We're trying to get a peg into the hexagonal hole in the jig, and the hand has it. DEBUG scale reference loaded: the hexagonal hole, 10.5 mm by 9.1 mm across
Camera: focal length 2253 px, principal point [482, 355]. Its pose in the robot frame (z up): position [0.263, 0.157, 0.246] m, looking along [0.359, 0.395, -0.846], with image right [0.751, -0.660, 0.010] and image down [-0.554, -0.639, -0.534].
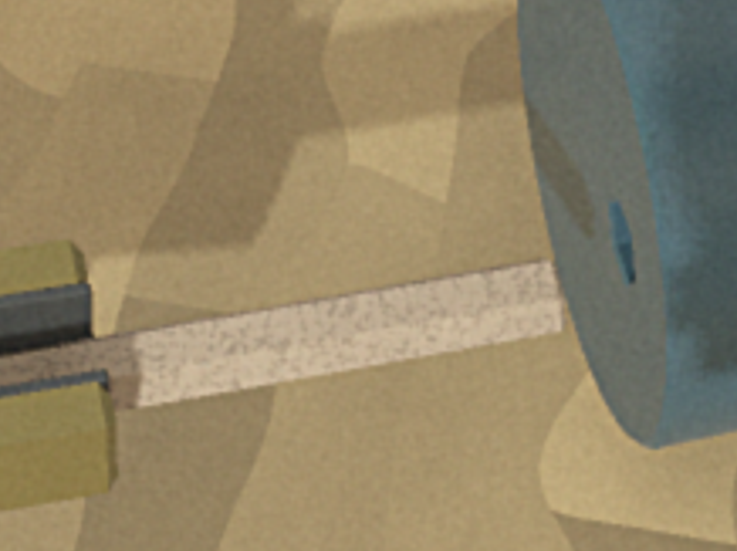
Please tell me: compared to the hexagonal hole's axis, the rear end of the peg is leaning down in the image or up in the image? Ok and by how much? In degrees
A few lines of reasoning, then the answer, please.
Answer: Tip at [558, 293]
30 mm back along its center line: [289, 341]
If it were straight, that would be at [291, 348]
The difference has a component of 7.2 px up in the image
At about 9.2 px/mm, that's 7.2 / 9.2 = 0.8 mm
Its rear end leans asin(0.8 / 30) = 2° that way, so its tip points down in the image
Answer: up, 2°
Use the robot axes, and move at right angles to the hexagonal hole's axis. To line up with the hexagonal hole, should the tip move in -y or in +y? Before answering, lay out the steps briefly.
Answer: Move down in the image ≈ -4.3 mm, along [-0.38, -0.75, -0.54]
Move away from the camera ≈ 2.3 mm, along [0.25, 0.49, -0.84]
y: -4.3 × -0.75 + 2.3 × 0.49 = 4.4 mm
Answer: +y
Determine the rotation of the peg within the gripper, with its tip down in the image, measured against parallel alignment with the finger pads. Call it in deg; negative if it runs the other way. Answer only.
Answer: +2
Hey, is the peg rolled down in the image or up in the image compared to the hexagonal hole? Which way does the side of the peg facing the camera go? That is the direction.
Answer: down
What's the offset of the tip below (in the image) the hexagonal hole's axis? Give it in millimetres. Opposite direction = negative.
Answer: +4.3
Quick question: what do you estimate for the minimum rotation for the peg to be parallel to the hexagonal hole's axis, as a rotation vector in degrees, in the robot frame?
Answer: [0, 0, 2]
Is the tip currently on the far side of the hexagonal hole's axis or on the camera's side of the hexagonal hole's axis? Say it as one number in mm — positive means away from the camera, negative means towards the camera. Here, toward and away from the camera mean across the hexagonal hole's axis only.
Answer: -2.3
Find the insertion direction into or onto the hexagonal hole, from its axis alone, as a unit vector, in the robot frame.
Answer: [0.89, -0.45, 0.00]
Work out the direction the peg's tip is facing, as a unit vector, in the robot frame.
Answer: [0.88, -0.48, 0.00]
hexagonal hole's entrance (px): [621, 241]
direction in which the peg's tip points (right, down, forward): [0.98, -0.18, 0.12]
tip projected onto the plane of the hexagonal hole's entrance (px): [633, 277]
